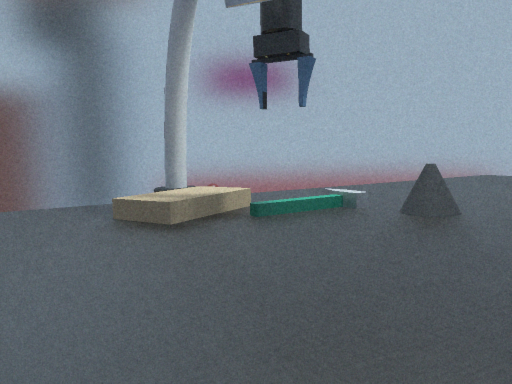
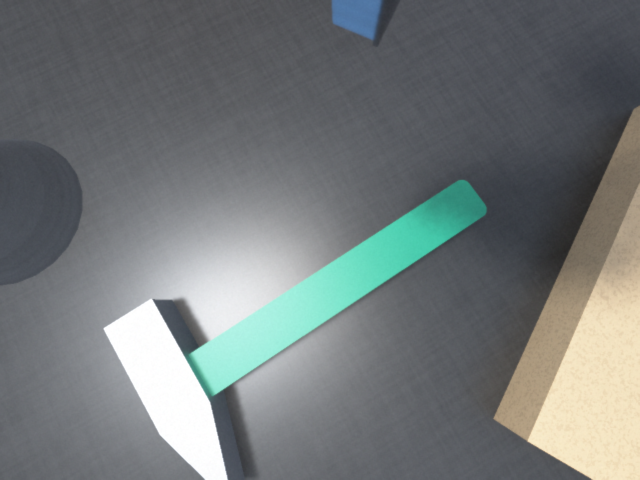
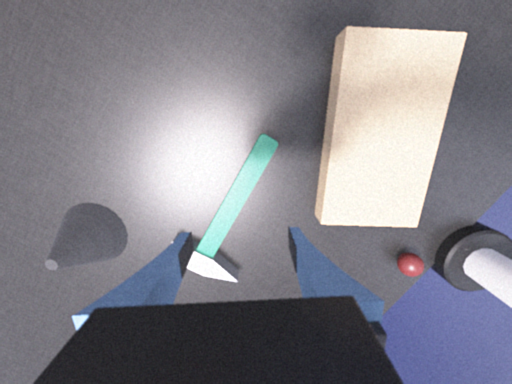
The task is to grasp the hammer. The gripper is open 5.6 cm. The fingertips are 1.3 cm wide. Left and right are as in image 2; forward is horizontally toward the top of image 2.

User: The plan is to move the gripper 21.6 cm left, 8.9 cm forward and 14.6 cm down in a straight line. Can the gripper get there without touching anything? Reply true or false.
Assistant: true
